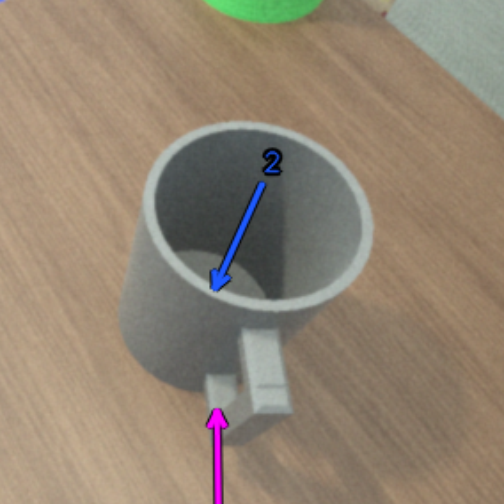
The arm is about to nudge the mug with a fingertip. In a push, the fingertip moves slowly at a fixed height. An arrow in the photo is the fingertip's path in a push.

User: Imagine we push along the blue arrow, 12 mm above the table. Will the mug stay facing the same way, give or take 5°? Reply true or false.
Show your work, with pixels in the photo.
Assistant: The push goes from (262, 184) to (215, 287).
In the photo, it goes mostly down.
The center of mass is at (219, 292). Projected to the push's height, it's at (204, 317).
The push's line passes through the center of mass.
Pushing down, through the center of mass, slides it with almost no turn.
Answer: true
